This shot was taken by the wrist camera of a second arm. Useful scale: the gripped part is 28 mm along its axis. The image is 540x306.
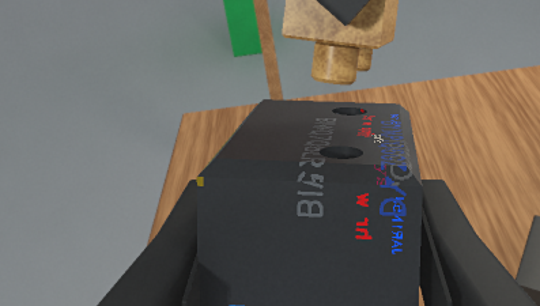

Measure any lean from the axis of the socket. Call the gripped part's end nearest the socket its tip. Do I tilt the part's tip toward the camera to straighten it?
No.
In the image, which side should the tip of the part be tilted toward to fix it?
Right
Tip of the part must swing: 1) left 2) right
2
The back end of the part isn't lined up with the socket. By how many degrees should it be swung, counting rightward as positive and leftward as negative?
-5.9°
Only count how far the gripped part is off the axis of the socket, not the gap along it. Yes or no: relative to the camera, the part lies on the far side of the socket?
No
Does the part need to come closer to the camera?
No.
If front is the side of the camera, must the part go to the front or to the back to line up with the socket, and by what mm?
To the back, 9 mm.
